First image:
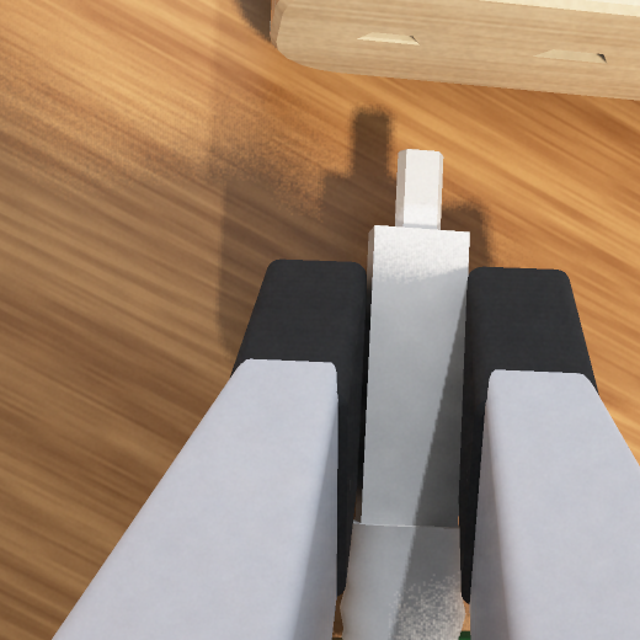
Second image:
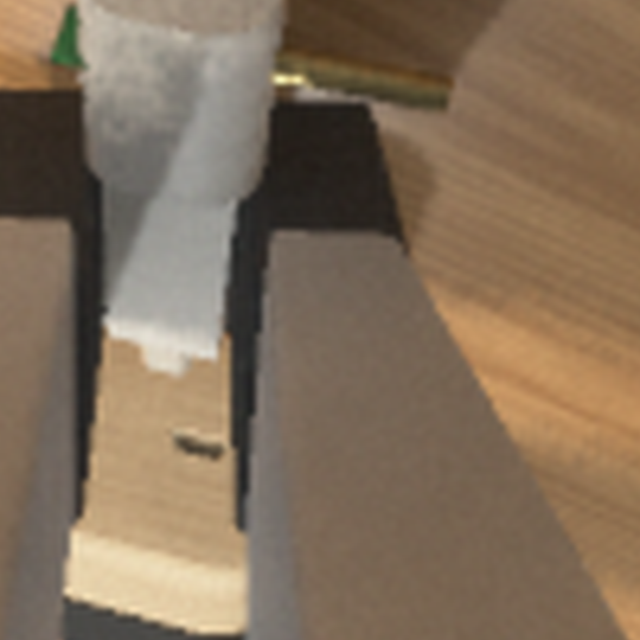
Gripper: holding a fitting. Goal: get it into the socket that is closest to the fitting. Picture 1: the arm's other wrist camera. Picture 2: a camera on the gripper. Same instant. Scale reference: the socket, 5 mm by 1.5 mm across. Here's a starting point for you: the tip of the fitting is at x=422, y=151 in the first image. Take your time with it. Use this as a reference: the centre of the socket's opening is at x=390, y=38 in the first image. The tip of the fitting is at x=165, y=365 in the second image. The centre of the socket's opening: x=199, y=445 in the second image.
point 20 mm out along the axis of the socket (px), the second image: x=209, y=349
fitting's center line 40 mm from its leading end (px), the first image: x=402, y=603

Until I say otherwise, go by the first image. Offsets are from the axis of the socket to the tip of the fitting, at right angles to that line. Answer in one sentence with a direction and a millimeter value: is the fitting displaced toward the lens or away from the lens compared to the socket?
It is displaced 3 mm away from the lens.

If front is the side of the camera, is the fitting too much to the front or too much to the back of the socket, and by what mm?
Too much to the back, 3 mm.

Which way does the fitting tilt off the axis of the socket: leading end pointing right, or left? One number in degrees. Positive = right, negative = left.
0
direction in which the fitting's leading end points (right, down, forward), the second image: [0.04, 0.49, 0.87]
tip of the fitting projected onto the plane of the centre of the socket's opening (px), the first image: x=426, y=52

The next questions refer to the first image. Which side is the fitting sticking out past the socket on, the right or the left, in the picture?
right

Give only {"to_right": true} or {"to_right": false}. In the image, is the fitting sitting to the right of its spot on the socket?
{"to_right": true}
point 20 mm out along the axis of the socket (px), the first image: x=380, y=263
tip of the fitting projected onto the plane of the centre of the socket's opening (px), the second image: x=163, y=408
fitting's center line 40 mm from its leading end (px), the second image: x=177, y=85

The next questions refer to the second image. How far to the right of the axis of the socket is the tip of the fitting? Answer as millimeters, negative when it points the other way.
-3

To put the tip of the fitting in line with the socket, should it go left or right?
right

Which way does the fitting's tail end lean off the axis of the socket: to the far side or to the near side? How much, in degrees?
0 degrees
